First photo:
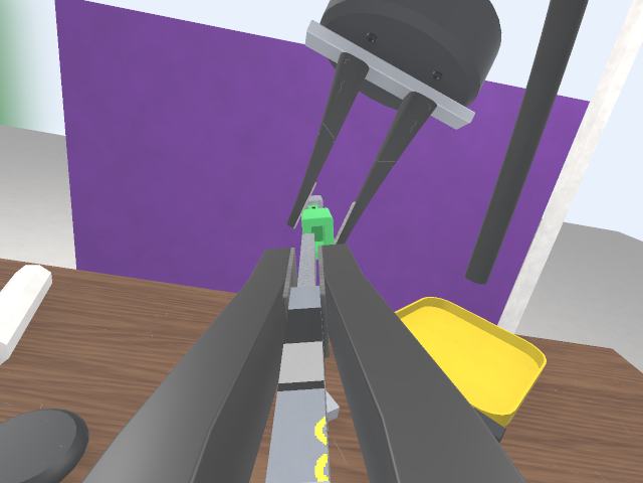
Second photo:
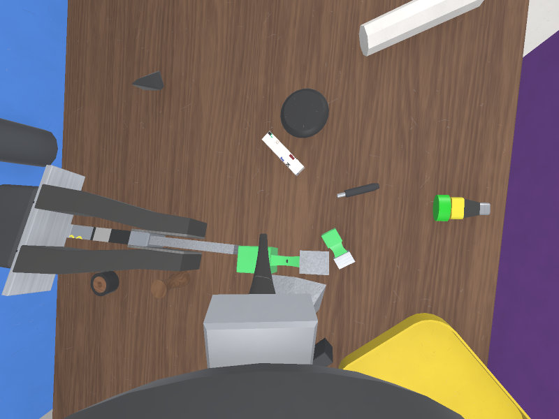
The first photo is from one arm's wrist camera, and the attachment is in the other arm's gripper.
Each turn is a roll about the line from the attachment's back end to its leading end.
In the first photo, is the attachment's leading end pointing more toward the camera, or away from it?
toward
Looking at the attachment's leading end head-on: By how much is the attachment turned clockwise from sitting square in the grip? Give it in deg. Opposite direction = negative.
-30
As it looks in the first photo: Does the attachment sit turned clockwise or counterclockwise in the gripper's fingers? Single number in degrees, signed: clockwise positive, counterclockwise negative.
-30
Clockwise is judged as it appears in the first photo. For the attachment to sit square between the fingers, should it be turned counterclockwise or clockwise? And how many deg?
clockwise, 30 degrees
